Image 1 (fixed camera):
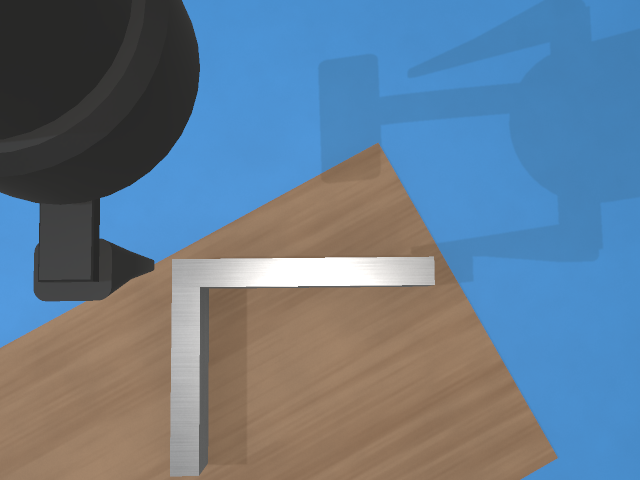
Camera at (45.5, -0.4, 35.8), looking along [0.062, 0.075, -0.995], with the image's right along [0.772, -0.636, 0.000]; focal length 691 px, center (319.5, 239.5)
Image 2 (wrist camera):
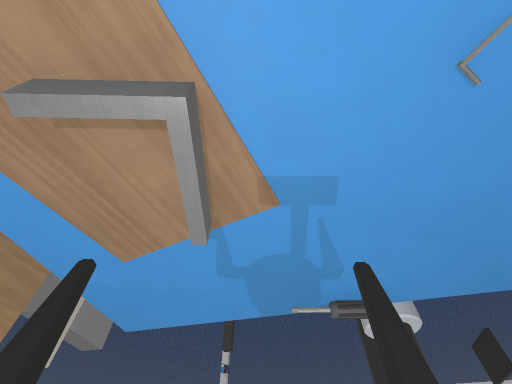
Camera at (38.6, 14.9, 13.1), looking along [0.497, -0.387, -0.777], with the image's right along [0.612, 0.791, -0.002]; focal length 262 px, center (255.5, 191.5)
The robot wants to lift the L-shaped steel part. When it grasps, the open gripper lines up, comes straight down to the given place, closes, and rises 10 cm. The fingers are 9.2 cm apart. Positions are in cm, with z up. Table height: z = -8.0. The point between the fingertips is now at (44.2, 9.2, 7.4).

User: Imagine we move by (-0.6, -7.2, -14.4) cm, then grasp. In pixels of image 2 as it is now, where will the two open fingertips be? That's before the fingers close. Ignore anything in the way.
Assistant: (122, 151) and (226, 153)

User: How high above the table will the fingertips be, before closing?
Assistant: 1.0 cm

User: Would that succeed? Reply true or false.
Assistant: true
